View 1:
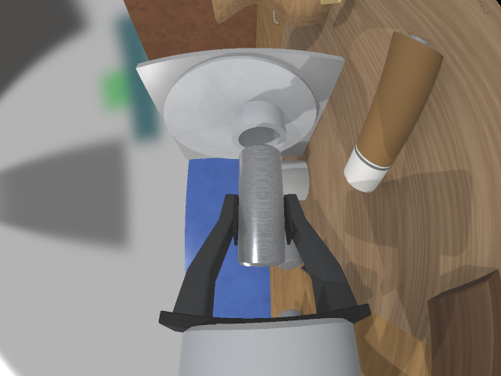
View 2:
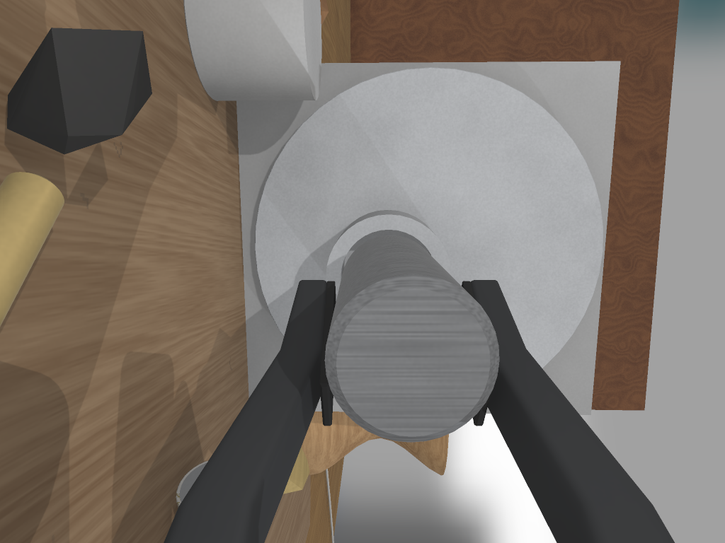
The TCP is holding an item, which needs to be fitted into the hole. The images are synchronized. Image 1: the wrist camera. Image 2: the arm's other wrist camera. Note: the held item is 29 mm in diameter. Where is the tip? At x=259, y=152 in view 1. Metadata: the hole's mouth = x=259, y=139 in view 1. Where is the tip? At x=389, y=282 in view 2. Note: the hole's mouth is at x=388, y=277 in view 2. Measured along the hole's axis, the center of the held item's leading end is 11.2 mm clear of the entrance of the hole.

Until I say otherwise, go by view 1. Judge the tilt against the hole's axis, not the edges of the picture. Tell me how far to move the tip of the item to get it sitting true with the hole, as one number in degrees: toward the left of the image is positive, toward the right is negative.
1.9°
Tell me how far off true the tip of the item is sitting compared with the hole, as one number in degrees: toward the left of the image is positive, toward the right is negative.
-1.9°
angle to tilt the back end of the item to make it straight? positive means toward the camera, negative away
+1.5°
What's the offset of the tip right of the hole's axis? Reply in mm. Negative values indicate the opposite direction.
-0.3
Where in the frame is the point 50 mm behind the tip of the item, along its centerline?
x=261, y=224
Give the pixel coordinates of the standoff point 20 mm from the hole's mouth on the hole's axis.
x=261, y=163
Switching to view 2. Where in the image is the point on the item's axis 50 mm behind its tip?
x=401, y=324
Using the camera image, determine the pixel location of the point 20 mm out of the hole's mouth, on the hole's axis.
x=389, y=290
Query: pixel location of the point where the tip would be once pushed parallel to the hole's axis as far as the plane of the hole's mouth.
x=389, y=275
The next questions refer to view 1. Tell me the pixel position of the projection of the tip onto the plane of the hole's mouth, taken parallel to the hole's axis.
x=259, y=139
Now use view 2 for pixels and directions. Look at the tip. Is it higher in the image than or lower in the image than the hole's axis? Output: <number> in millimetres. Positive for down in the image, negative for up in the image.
-0.6
